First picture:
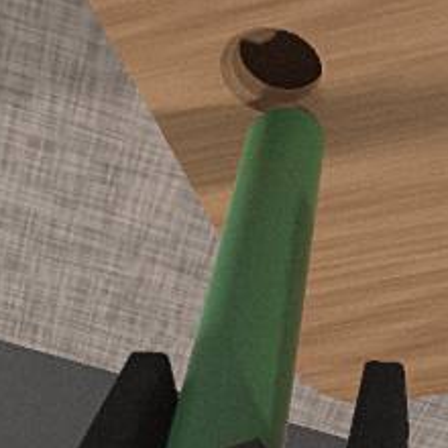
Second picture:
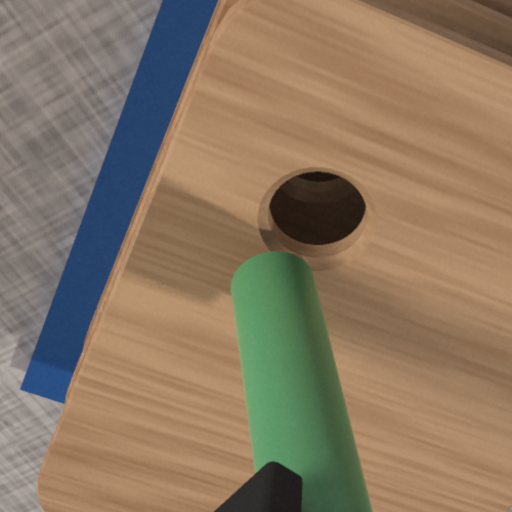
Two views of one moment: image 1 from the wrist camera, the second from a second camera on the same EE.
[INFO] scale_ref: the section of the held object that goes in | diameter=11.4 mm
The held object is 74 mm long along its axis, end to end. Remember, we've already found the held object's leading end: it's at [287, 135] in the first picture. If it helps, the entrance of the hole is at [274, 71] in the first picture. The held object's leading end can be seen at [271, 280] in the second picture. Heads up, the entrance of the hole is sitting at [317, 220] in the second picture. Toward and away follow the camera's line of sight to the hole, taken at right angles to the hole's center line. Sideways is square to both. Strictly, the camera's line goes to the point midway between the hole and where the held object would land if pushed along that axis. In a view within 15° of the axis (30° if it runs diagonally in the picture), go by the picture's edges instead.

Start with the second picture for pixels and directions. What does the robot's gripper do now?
Tilt the held object's rear end 9° to the left and 3° nearer to the camera, pivoting on its tip. Shift the held object 6 mm to the right and 9 mm nearer to the camera. Then slide it straight in.
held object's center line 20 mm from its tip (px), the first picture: [268, 231]
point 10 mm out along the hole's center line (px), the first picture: [253, 117]
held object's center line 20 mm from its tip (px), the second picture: [290, 380]
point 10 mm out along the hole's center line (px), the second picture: [316, 261]
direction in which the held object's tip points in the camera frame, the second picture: [-0.16, -0.54, 0.82]
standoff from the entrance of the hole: 1 mm
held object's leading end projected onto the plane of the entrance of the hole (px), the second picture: [272, 277]
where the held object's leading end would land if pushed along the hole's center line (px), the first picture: [288, 131]
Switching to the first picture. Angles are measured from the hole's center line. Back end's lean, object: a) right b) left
a
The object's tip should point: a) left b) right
b
